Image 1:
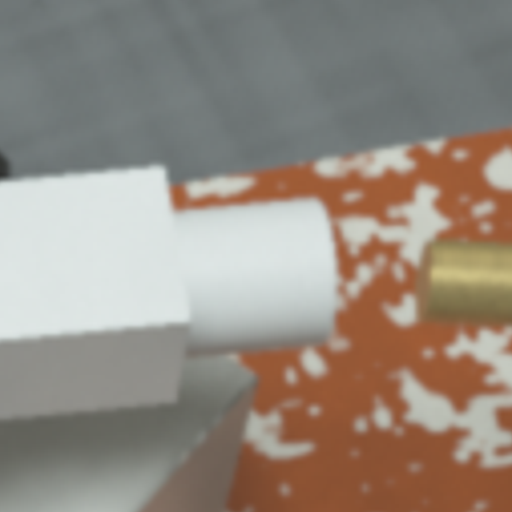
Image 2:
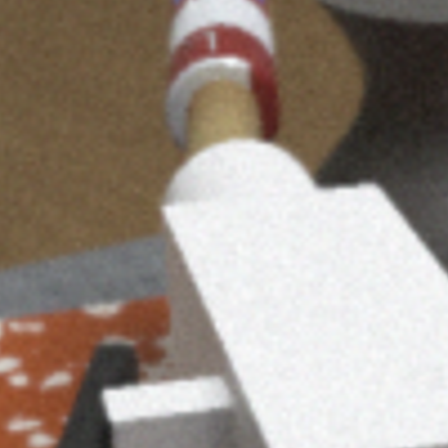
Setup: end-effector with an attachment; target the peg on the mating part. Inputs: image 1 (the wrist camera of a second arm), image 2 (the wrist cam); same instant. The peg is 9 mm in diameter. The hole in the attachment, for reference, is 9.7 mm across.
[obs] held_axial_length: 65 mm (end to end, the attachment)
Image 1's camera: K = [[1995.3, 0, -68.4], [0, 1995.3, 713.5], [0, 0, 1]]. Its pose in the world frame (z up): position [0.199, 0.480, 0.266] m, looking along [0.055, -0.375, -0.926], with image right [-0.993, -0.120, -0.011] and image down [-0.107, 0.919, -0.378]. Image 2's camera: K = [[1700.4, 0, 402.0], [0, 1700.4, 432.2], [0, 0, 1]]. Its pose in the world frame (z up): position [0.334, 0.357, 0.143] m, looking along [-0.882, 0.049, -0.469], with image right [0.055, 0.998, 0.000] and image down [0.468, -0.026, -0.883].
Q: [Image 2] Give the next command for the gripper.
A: Tilt the attachment's rear end 10° left, pivoting on its leading end. Move the attachment 1.3 mm left and 2.4 mm away from the camera. Then guide it straight on.
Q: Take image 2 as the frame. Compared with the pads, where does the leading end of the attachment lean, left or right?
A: Left
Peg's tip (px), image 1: [423, 280]
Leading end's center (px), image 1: [319, 272]
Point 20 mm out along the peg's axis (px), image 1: [240, 270]
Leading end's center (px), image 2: [239, 215]
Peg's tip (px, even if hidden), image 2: [225, 198]
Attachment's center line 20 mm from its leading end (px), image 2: [282, 293]
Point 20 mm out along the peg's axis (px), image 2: [228, 270]
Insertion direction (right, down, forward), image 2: [-0.10, -0.47, 0.88]
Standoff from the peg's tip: 11.7 mm
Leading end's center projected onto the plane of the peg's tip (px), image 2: [237, 176]
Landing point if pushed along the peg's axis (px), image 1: [428, 278]
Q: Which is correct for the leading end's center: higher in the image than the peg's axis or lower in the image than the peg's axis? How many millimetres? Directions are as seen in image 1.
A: Higher, 0.3 mm
